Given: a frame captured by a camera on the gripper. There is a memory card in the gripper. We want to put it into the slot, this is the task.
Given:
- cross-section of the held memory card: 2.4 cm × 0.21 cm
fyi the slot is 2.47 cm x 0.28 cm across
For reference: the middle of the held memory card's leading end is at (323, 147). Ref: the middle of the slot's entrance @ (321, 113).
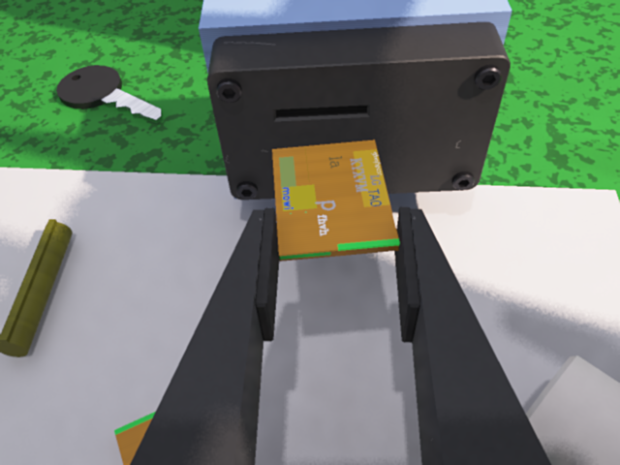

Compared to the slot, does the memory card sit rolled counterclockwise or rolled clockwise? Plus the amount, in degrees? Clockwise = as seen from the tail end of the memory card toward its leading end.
0°
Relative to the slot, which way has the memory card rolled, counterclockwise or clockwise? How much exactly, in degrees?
0°
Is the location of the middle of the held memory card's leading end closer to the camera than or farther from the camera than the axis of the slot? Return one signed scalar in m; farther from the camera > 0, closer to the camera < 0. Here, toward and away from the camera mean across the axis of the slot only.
-0.0072
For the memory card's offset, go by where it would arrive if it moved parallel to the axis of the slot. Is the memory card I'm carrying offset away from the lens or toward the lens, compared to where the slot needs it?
It's offset toward the lens.
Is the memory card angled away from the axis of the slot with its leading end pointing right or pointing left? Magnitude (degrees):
4° left
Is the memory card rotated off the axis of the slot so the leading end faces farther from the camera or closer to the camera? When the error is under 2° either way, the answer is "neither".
neither
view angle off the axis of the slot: 39°
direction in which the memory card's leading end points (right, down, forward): [-0.07, -0.76, 0.65]
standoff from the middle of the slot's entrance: 0.0217 m
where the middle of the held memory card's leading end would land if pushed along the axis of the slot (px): (320, 91)
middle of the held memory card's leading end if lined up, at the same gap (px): (324, 169)
